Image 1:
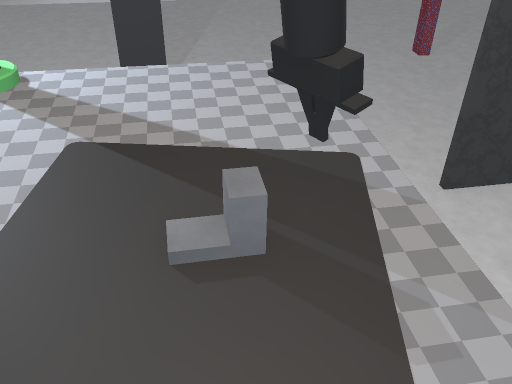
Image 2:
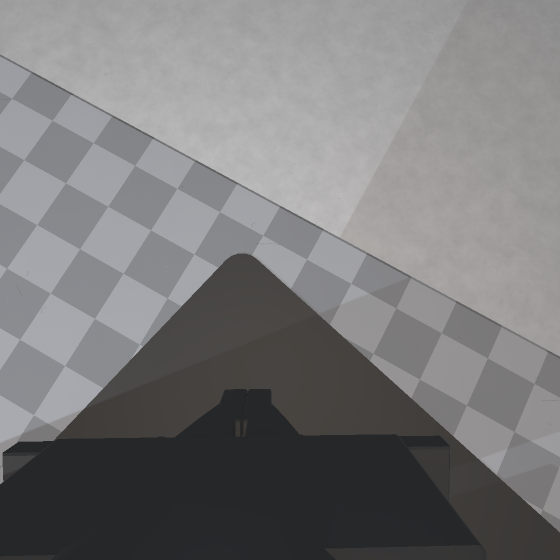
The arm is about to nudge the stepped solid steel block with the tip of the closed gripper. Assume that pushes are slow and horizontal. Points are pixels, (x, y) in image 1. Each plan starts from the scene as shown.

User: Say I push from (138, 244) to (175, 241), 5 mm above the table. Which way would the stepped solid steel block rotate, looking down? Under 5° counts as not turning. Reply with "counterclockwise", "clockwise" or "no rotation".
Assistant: no rotation

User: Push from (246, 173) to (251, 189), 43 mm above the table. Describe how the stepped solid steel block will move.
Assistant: It slides, and turns clockwise by about 25° (seen from above).

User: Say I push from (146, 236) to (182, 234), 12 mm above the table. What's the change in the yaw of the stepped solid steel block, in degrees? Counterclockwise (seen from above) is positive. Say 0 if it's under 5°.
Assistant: 0
